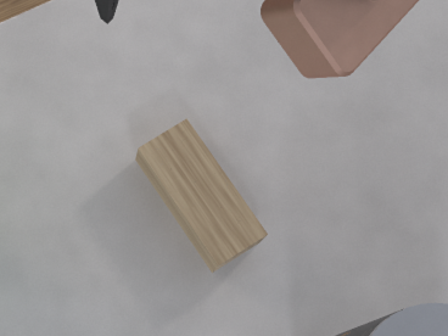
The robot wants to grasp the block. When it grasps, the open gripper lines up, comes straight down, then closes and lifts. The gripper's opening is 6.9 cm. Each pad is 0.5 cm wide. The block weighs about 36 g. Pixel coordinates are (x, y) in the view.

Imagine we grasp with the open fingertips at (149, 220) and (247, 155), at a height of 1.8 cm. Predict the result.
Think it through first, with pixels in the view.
Way in: clear.
The fingers overlap it by 0.4 cm from their tips.
Width at the pads: 3.3 cm
Once gripped, the pads press on it head-on.
Weight: about 36 g
Center of mass: (199, 195), 0.3 cm horizontally from the middle of where it's gripped
The pads can hold that.
Answer: It's held firmly, and lifts cleanly.
